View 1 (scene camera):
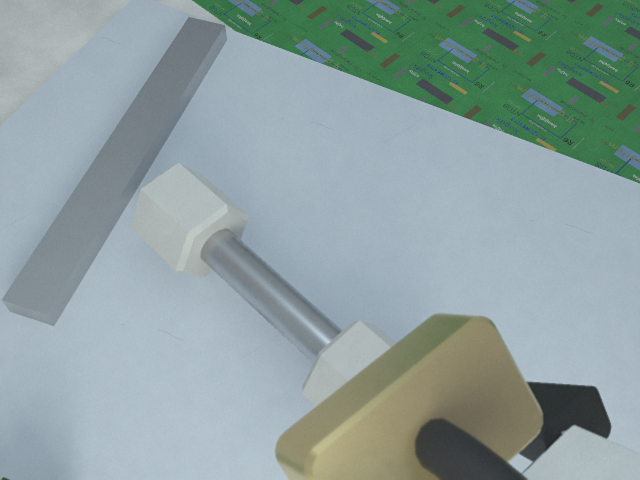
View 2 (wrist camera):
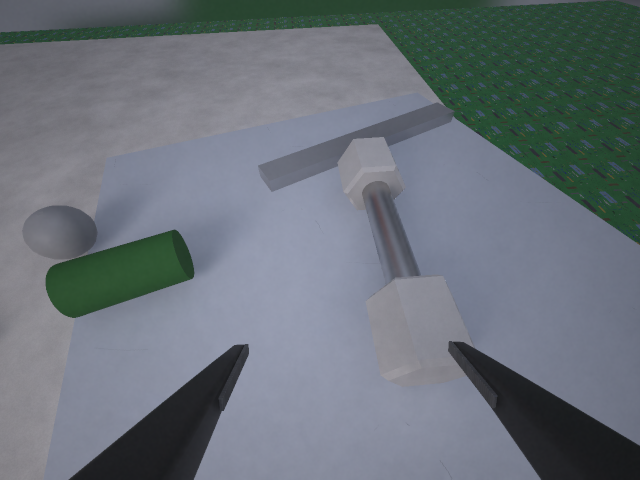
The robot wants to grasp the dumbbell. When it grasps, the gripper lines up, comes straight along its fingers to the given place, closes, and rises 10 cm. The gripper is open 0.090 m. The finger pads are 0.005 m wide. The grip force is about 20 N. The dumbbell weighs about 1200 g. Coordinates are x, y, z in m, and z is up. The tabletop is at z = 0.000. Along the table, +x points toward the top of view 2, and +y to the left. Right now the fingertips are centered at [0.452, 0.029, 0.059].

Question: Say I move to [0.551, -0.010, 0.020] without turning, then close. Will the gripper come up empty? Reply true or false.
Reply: false

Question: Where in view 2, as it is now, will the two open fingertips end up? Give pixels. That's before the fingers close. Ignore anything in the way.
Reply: [329, 234] and [443, 232]

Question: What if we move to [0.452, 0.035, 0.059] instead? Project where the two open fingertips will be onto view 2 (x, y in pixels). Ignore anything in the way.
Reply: [235, 348] and [434, 345]

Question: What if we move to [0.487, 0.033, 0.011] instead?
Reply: [267, 316] and [401, 314]

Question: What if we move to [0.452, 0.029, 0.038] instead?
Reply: [258, 361] and [433, 359]

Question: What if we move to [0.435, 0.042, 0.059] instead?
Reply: [212, 389] and [429, 387]

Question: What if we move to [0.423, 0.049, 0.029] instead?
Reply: [212, 430] and [402, 428]

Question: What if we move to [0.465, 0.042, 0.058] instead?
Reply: [228, 319] and [413, 317]

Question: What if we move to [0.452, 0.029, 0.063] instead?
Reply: [246, 345] and [451, 342]
